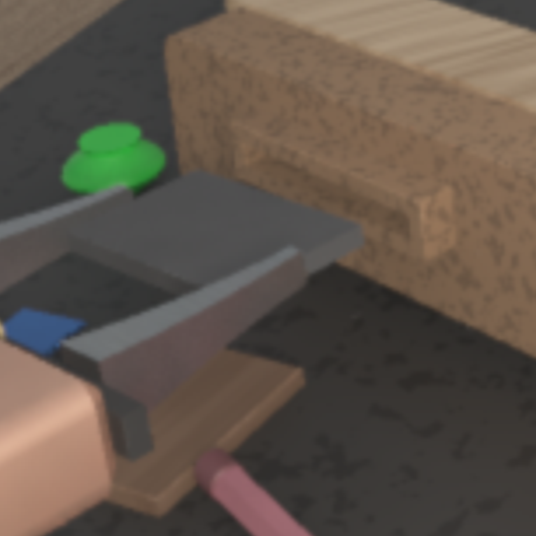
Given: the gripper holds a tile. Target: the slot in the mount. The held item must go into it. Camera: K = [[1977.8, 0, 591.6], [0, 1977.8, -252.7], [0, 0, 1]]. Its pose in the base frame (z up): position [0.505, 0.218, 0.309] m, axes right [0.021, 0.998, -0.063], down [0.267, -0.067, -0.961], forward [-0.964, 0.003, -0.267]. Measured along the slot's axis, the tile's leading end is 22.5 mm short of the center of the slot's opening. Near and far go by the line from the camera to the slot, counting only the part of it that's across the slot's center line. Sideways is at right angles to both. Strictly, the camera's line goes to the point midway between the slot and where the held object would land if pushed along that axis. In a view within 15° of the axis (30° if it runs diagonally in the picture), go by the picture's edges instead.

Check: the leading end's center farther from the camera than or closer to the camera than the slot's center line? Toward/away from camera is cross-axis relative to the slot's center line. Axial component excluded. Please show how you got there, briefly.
Leading end at [278, 204], slot at [322, 189]
Gap along the axis ≈ 22.5 mm
Pushed straight in, it lands at [344, 170]
Its miss has a component of 27.9 px closer to the camera
Scale that way ≈ 2.07 px/mm
Offset = 27.9 / 2.07 = 13.5 mm
Final answer: closer

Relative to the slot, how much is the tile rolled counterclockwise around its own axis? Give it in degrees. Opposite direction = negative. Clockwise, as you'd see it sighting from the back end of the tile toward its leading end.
5

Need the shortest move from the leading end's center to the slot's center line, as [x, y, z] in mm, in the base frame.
[-7.2, -7.5, -8.8]

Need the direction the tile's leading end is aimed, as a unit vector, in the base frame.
[-0.72, 0.69, 0.00]

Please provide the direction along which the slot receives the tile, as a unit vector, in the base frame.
[-0.72, 0.69, 0.00]
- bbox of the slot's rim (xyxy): [241, 142, 411, 240]
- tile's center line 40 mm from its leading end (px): [148, 270]
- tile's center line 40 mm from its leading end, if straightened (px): [148, 270]
